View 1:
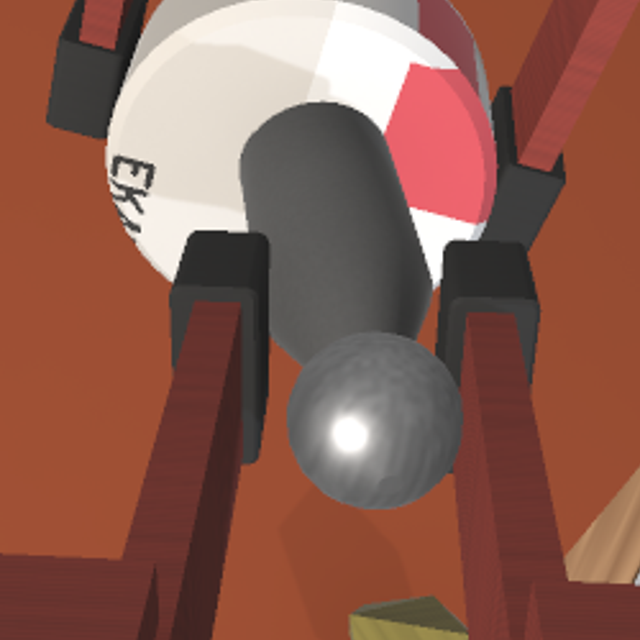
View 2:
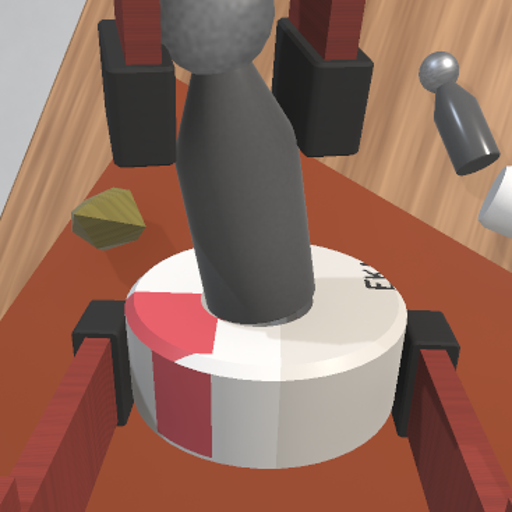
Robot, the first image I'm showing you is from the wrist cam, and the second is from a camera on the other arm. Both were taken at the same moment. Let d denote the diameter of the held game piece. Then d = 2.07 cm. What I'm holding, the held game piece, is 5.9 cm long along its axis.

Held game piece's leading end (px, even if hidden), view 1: [315, 166]
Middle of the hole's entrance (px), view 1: [316, 174]
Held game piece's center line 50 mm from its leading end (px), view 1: [375, 423]
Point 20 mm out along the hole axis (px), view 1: [308, 259]
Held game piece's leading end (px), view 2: [260, 295]
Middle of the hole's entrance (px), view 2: [256, 298]
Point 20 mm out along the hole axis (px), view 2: [259, 199]
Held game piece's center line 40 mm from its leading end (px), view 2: [223, 76]
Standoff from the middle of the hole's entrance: 1.9 mm
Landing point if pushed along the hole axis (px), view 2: [260, 304]
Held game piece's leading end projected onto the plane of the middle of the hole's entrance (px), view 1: [315, 159]
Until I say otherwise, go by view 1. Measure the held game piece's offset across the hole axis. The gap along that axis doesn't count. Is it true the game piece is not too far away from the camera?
Yes
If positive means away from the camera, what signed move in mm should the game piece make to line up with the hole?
+2.4 mm
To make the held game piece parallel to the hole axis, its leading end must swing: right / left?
Right
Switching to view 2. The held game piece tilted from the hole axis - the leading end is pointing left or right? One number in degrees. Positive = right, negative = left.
10
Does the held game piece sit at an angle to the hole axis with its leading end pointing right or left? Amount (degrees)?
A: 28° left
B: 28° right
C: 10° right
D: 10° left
C
